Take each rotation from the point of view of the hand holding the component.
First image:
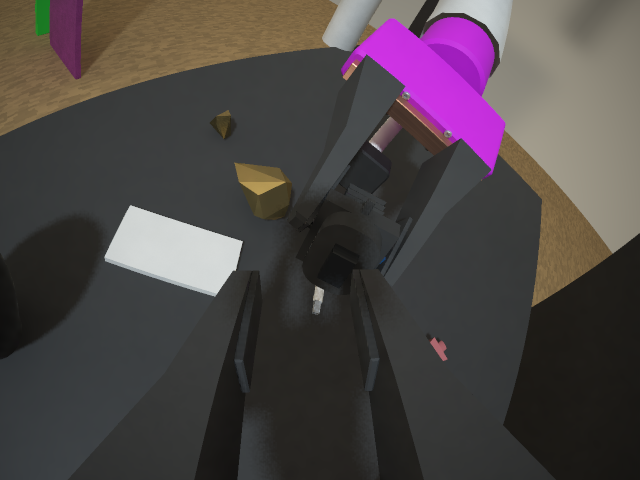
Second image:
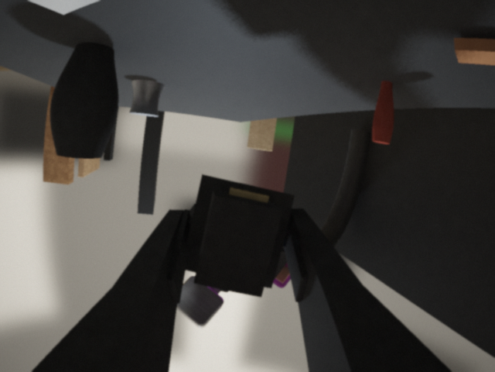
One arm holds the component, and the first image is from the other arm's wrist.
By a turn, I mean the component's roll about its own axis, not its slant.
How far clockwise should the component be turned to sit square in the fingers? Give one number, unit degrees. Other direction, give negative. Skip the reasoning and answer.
-13.2
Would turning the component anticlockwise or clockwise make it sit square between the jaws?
anticlockwise
